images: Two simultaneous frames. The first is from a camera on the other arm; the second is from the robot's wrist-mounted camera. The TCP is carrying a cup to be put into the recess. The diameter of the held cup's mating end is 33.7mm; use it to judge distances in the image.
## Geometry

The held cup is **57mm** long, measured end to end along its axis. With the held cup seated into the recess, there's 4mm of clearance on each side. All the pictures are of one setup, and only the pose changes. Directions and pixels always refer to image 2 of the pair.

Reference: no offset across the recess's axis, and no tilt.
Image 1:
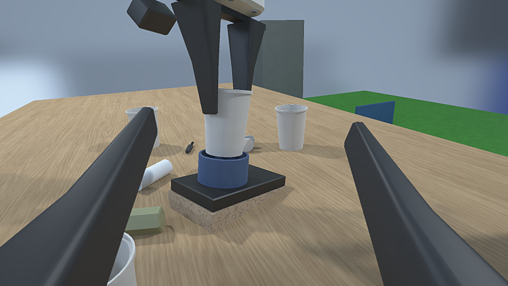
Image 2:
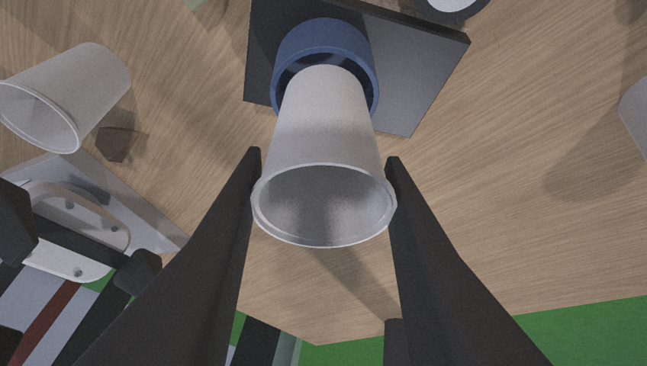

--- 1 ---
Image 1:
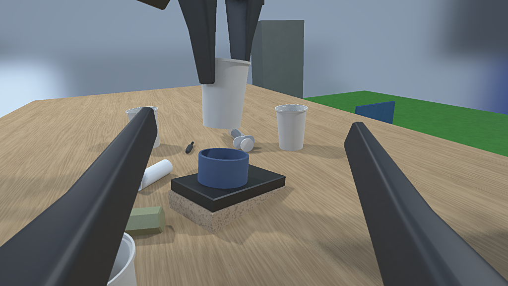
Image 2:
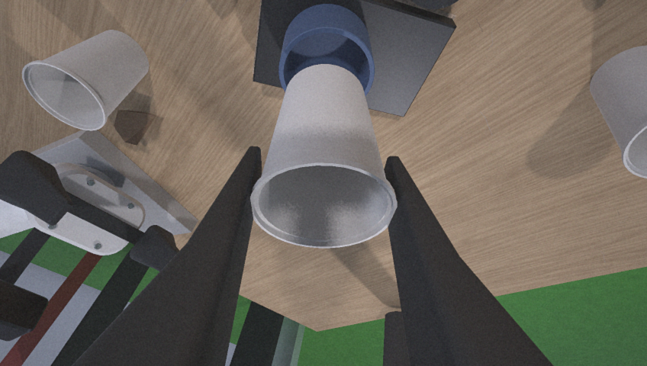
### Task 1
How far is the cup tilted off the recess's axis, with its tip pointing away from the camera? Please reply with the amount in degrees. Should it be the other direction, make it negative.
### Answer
0
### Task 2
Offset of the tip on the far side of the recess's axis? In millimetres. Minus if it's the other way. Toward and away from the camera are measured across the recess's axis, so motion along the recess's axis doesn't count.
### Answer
-4
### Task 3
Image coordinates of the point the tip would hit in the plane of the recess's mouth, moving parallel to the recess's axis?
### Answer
(325, 69)
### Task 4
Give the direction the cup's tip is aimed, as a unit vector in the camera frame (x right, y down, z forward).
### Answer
[0.01, -0.77, 0.64]

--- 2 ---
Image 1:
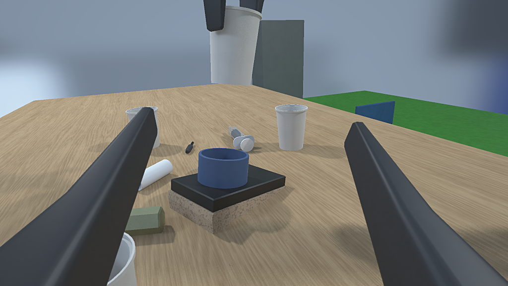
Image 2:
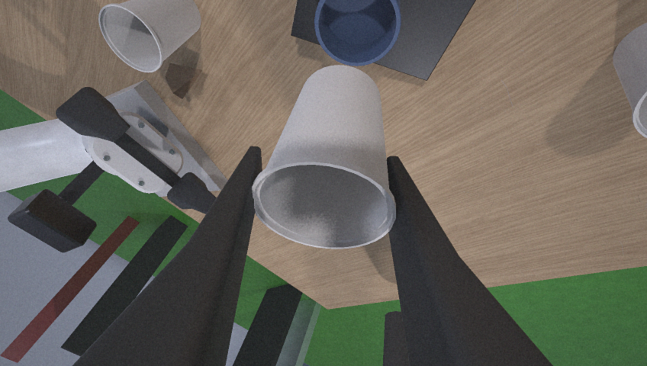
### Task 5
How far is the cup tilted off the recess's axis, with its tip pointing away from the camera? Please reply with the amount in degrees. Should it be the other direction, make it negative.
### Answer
0
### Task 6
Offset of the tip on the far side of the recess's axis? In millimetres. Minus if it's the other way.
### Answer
5
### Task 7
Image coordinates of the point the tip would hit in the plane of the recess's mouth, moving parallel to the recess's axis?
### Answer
(351, 34)
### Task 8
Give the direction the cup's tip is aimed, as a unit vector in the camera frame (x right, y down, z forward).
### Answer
[0.14, -0.76, 0.64]

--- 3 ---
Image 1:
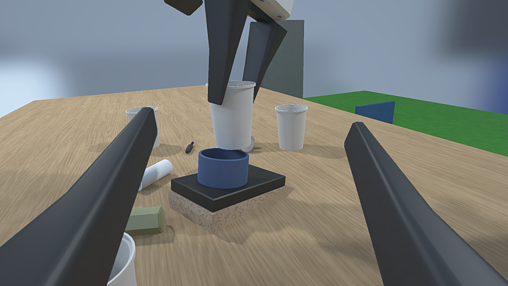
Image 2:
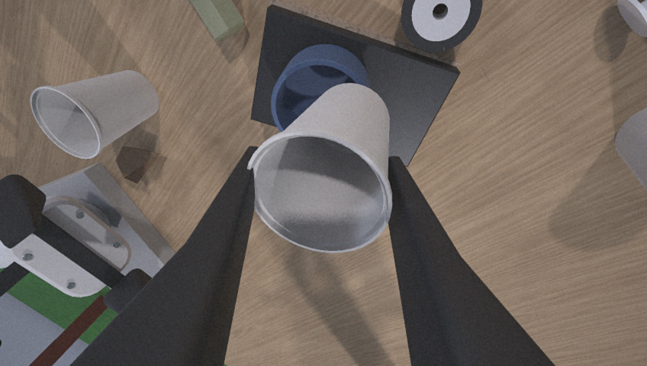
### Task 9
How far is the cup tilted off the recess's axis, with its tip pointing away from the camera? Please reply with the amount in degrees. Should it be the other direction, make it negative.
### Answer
0
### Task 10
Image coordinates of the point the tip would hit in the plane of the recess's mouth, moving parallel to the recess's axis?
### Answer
(351, 114)
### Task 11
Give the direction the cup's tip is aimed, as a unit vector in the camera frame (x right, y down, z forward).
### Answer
[0.25, -0.56, 0.79]
